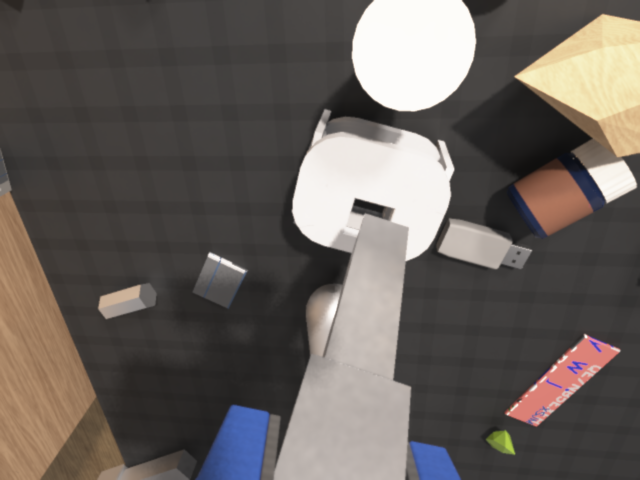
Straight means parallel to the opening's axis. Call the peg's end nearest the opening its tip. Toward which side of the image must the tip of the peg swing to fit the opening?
Left

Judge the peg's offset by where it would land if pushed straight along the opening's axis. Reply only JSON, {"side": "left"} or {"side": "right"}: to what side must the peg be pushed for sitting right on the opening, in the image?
{"side": "left"}

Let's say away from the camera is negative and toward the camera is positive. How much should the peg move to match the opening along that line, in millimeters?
-9 mm

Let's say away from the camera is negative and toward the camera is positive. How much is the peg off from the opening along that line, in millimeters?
+9 mm

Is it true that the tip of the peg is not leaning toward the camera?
No

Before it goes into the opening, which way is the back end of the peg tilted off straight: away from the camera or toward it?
The back end is tilted 2° away from the camera.

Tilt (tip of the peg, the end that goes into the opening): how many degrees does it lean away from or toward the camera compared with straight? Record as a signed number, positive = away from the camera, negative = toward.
-2°
